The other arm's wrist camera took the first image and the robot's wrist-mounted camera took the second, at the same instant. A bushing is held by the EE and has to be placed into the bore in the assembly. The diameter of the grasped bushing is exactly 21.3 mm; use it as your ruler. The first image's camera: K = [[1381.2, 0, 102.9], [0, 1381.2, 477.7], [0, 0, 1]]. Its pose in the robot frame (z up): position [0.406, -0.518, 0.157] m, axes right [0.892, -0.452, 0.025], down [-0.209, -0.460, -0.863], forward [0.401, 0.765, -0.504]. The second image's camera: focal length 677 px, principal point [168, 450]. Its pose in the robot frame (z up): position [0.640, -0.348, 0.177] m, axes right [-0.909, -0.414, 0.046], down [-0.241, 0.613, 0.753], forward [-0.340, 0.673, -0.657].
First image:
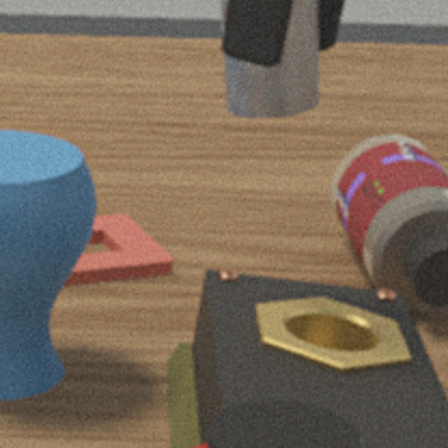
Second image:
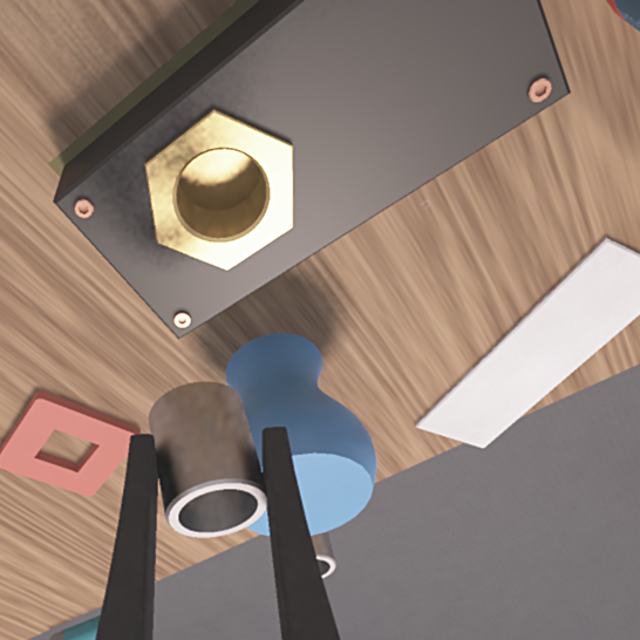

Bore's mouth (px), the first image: [332, 329]
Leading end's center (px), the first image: [272, 103]
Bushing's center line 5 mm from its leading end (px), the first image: [271, 81]
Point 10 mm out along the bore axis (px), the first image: [341, 289]
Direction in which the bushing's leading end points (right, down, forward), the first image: [0.10, 0.84, 0.53]
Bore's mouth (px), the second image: [221, 197]
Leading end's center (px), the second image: [195, 414]
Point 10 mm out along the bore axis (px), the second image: [223, 216]
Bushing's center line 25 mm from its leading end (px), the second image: [217, 508]
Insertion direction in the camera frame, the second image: [0.02, -0.70, 0.72]
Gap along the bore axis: 43.7 mm
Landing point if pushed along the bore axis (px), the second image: [193, 306]
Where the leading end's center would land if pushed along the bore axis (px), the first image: [239, 280]

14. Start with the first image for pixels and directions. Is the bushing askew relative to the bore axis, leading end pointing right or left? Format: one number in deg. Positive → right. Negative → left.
12

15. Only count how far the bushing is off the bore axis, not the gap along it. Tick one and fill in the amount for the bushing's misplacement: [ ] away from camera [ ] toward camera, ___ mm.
Away from camera, 19.2 mm

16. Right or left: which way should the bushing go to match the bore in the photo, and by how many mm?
Right, 24.0 mm

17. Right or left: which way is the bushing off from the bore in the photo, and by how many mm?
Left, 24.0 mm

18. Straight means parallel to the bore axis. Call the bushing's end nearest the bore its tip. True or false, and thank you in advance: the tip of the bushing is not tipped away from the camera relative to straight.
False
